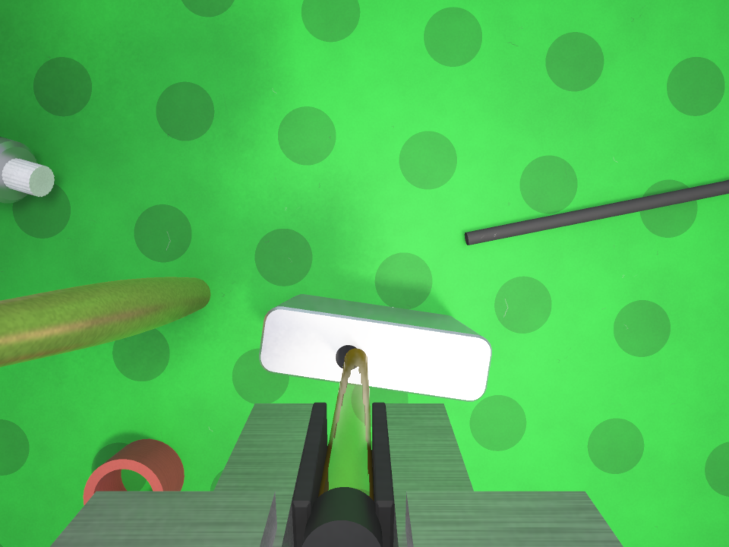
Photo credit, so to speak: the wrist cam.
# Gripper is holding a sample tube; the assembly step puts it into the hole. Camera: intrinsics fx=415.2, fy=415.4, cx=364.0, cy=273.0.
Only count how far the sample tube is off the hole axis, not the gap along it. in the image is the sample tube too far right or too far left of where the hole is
too far right
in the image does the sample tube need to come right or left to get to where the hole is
left
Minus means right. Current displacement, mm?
-3 mm
